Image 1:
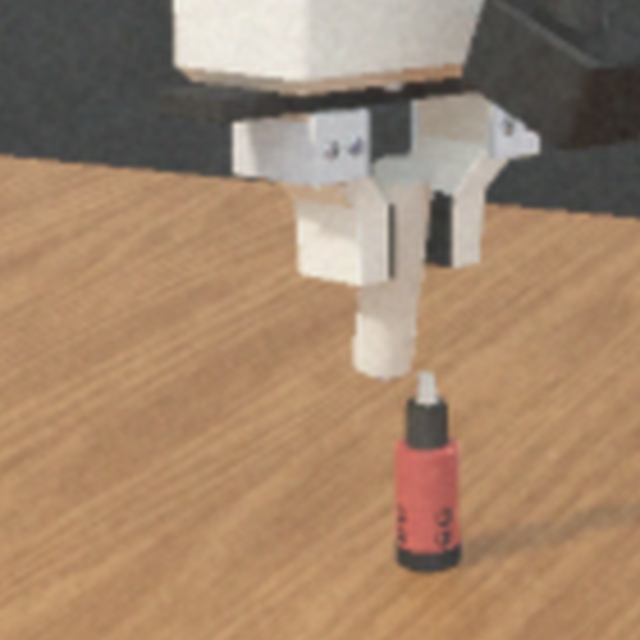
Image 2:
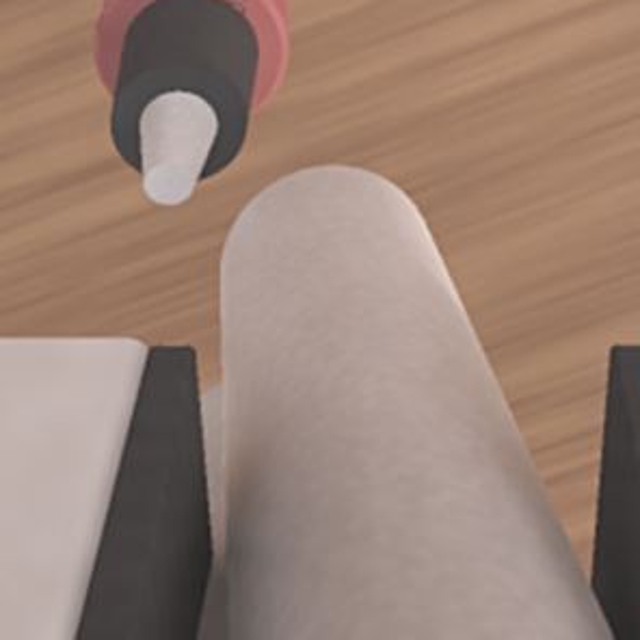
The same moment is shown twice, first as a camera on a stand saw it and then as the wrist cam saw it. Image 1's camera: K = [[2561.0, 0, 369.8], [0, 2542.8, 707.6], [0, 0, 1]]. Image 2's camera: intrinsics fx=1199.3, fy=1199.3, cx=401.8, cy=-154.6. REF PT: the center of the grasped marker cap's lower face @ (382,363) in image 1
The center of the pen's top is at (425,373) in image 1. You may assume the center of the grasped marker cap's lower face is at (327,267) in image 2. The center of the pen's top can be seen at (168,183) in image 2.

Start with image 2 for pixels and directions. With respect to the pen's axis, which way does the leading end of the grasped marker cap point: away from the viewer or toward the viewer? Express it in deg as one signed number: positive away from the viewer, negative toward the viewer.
15

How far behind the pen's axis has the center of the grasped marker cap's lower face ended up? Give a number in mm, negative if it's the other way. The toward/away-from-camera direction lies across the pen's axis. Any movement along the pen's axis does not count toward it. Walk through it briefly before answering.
Image 2: leading end at (327,267), pen at (168,183)
Image 1: leading end at (382,363), pen at (425,373)
Let g be the gap along the axis, d the offset away from image 2's camera, and s the offset to the right in image 2
s ≈ 11.9 mm
In image 2 it looks 4.4 mm out along the axis: 0.57 g + 0.81 d - 0.09 s = 4.4
In image 1 it looks 2.8 mm out along the axis: 0.95 g + 0.24 d - 0.2 s = 2.8
Solving: g = 4.6 mm, d = 3.5 mm
=> 3.5

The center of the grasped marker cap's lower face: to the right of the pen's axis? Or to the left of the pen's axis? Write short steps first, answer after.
Leading end at (327,267), pen at (168,183)
Gap along the axis ≈ 4.5 mm
Pushed straight on, it lands at (326,228)
Its miss has a component of 159.8 px to the right
Scale that way ≈ 13.39 px/mm
Offset = 159.8 / 13.39 = 11.9 mm
=> Right

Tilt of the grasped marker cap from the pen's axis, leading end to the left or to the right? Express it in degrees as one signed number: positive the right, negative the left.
-3

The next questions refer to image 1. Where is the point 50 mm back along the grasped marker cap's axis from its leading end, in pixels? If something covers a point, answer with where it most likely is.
(400,194)

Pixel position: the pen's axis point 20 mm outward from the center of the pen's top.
(424,300)

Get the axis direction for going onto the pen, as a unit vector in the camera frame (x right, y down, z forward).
[0.02, 0.90, 0.43]

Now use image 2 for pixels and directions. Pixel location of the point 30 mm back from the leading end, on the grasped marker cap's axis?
(388,534)

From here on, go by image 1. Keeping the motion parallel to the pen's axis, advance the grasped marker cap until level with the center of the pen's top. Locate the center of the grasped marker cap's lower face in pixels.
(382,379)
